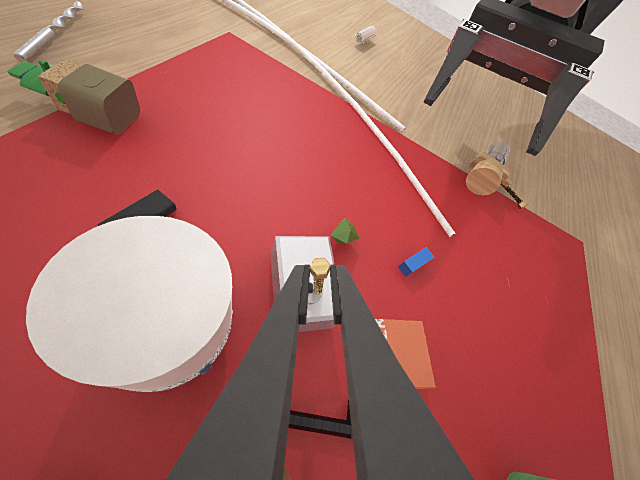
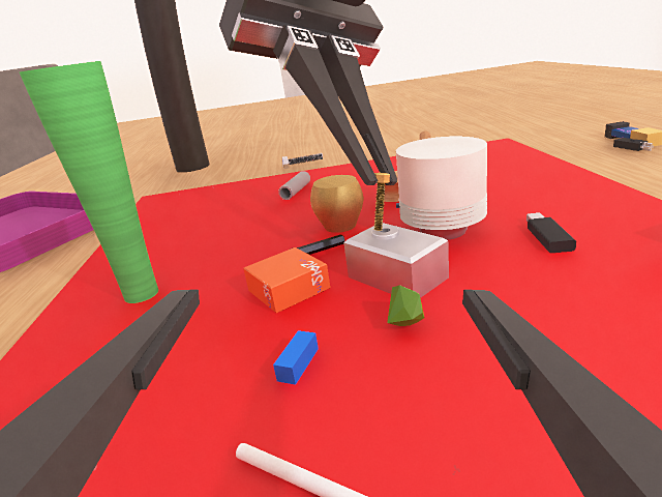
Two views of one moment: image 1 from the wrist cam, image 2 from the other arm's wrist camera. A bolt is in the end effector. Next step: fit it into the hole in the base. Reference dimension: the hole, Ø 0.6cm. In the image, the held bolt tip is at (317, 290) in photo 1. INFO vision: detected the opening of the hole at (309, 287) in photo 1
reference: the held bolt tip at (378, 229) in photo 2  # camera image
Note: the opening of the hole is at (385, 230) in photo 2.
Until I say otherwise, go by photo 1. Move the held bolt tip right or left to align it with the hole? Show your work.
Tip at (317, 290), hole at (309, 287)
Gap along the axis ≈ 1.3 mm
Pushed straight in, it lands at (316, 290)
Its miss has a component of 7.8 px right
Scale that way ≈ 1.89 px/mm
Offset = 7.8 / 1.89 = 4.1 mm
So: Left
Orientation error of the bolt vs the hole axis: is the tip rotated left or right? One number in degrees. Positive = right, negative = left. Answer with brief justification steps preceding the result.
Tip at (317, 290)
30 mm back along its center line: (320, 268)
If it were straight, that would be at (336, 266)
The difference has a component of 16.2 px left
At about 2.3 px/mm, that's 16.2 / 2.3 = 7.0 mm
Its top leans asin(7.0 / 30) = 13° that way, so its tip points right
So: 13
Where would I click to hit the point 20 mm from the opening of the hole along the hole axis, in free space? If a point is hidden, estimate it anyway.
(319, 272)
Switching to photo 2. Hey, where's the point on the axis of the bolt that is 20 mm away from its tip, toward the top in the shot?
(380, 195)
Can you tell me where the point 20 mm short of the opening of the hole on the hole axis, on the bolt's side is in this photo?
(382, 197)
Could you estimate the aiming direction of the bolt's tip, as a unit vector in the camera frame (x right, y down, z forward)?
[-0.04, 0.96, 0.26]
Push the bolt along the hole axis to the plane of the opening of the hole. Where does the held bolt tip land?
(378, 232)
